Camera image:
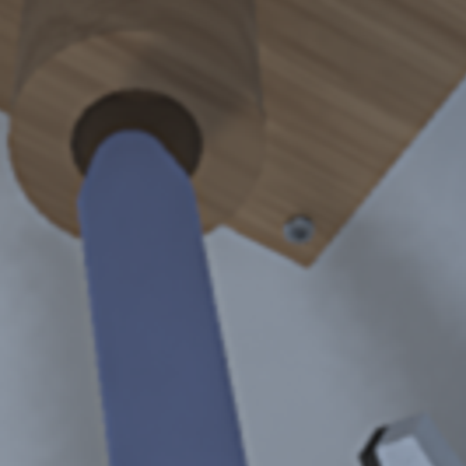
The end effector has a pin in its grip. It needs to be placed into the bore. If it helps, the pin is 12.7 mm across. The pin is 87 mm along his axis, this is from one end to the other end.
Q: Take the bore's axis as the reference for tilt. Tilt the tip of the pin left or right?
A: Right

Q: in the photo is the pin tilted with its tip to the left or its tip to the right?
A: left

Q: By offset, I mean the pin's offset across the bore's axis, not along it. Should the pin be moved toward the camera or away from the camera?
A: toward the camera

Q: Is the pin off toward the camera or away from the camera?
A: away from the camera

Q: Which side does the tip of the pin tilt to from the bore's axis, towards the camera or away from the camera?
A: Towards

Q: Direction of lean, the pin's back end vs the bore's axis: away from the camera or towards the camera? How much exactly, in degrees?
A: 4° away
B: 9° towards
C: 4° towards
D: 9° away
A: A
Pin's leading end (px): (129, 159)
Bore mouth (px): (136, 146)
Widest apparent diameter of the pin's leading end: 70 px
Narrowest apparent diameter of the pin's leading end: 56 px
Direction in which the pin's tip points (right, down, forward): [-0.13, -0.70, 0.70]
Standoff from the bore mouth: 1.6 mm
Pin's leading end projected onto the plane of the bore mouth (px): (129, 151)
